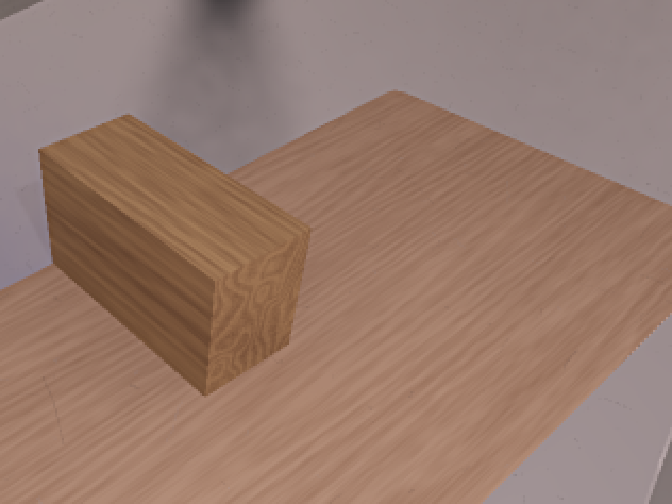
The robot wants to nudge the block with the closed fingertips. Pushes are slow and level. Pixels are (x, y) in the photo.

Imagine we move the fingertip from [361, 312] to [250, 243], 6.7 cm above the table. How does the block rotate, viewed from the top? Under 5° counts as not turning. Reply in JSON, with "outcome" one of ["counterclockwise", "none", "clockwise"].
{"outcome": "none"}
